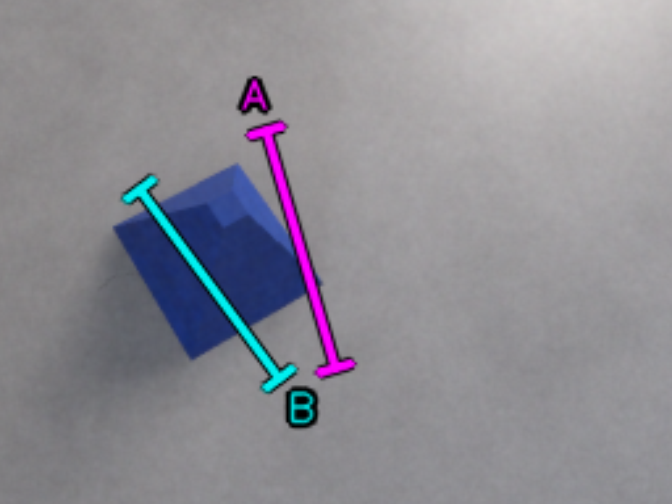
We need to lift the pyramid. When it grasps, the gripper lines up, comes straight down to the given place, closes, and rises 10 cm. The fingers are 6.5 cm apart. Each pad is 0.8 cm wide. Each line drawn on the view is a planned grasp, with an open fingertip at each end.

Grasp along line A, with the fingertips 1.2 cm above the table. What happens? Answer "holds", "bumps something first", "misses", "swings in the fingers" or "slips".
slips
